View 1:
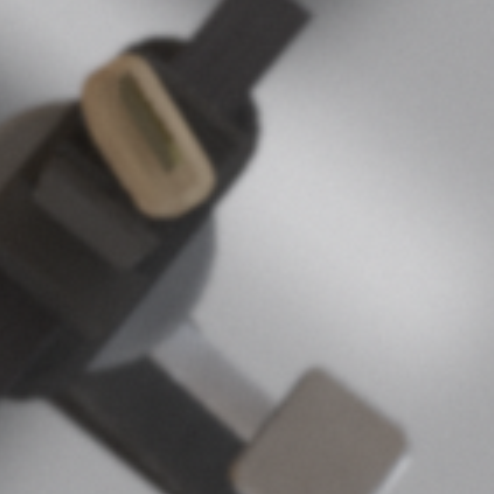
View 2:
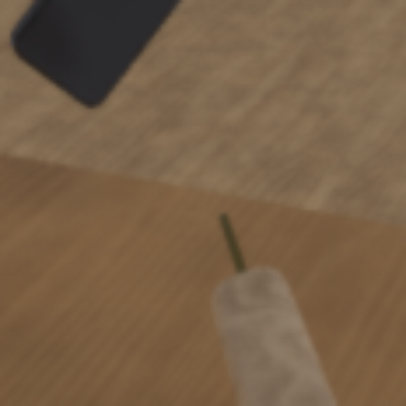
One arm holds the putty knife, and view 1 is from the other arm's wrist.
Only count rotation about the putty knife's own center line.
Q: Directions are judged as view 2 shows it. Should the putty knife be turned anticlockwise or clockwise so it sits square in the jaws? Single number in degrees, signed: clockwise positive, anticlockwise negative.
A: 19
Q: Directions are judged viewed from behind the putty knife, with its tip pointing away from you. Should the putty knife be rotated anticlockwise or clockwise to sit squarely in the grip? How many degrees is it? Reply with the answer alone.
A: Clockwise, 19°
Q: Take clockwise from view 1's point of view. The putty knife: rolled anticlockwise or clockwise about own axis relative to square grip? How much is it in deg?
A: Clockwise, 19°
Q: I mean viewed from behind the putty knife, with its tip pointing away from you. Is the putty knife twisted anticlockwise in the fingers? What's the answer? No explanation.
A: Yes
